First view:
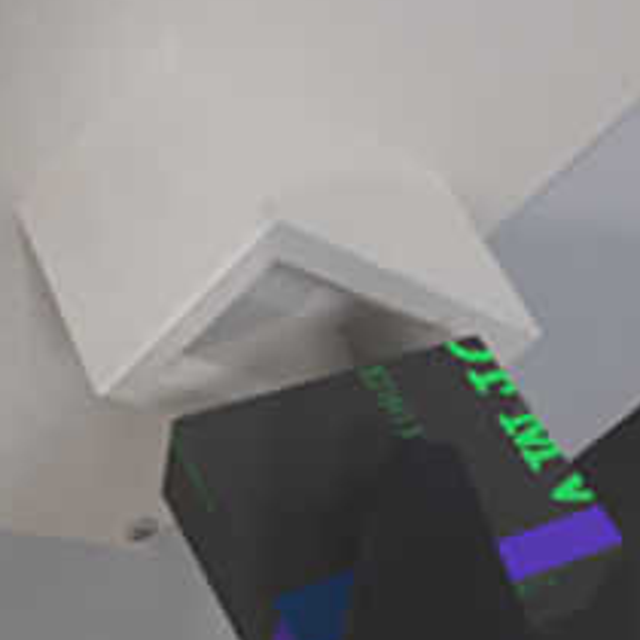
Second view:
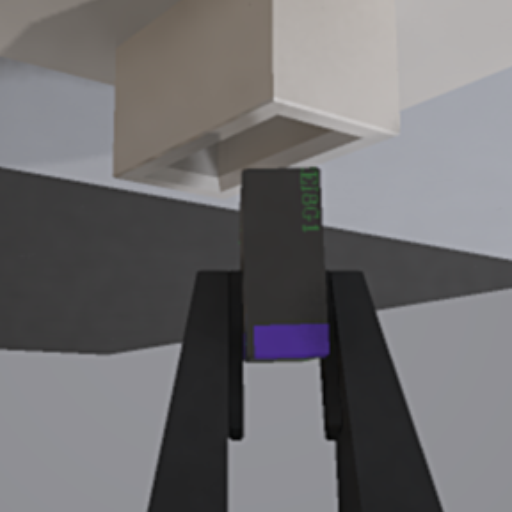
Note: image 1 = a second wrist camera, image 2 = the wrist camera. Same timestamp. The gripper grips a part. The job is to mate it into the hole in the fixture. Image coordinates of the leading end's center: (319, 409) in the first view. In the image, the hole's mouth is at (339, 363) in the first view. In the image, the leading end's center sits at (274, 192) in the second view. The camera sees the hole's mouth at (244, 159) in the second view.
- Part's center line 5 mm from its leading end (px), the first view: (344, 449)
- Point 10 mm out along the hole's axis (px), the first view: (382, 442)
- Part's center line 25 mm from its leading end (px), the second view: (280, 357)
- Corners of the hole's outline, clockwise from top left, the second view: (158, 176), (279, 121), (344, 138), (217, 188)
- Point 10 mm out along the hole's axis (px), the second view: (245, 218)
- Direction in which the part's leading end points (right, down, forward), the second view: [-0.03, -0.99, 0.14]
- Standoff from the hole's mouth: 7.5 mm
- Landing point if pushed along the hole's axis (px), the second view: (274, 145)
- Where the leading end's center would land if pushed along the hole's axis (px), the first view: (287, 348)
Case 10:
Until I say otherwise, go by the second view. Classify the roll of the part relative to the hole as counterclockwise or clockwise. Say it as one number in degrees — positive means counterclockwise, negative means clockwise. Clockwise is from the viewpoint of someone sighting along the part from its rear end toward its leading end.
+36
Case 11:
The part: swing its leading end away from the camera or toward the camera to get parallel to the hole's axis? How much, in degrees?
Away, 3 degrees
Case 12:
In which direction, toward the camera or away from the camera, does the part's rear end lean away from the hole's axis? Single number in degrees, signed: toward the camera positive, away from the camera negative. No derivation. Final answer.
-3
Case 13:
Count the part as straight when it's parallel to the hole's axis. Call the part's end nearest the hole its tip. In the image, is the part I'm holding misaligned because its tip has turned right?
No
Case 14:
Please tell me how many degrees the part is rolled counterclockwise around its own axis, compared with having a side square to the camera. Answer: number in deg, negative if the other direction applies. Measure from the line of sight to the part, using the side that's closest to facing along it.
-4
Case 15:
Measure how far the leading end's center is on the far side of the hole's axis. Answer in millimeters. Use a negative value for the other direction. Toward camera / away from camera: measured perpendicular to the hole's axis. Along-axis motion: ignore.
-6.3
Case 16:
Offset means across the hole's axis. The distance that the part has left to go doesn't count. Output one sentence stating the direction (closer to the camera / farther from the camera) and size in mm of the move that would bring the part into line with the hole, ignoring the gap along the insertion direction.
Move it 6.3 mm farther from the camera.
